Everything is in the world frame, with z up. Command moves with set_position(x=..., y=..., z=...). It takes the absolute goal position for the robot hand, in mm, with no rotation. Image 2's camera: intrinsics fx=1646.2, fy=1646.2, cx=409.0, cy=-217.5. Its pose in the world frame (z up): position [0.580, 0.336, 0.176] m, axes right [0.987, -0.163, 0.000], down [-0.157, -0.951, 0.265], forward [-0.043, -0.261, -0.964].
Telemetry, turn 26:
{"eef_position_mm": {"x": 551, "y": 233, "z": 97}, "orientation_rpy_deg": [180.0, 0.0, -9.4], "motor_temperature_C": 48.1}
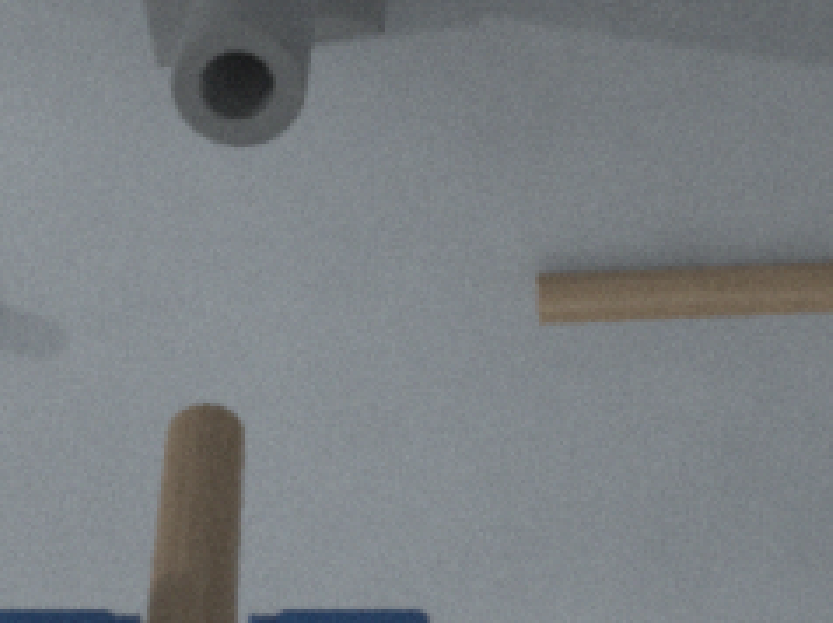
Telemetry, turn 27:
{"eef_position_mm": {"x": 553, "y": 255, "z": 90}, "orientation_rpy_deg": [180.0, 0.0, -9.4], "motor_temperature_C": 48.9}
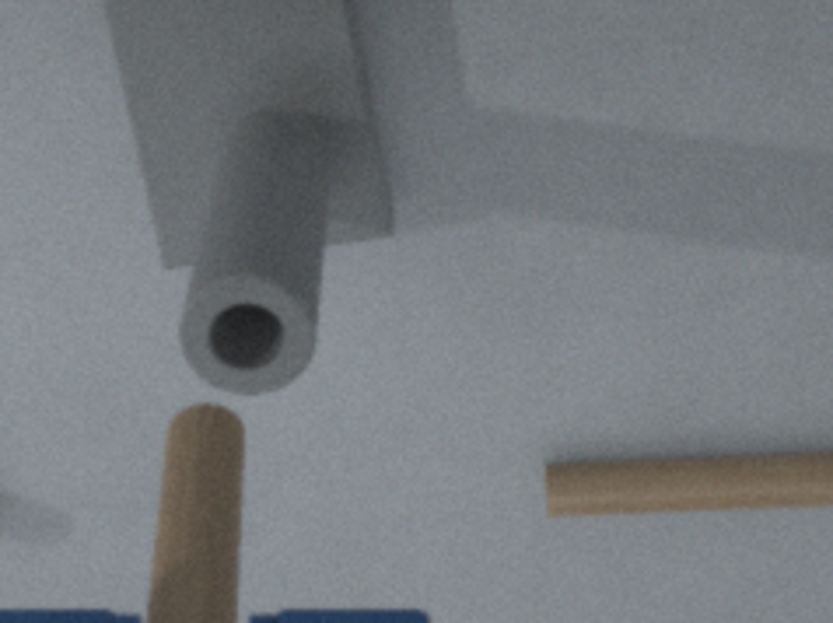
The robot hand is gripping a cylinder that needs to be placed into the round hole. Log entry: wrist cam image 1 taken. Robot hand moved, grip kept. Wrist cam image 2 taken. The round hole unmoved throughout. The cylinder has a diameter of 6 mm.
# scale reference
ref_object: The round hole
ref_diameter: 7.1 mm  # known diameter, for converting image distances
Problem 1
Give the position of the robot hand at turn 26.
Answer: {"x": 551, "y": 233, "z": 97}
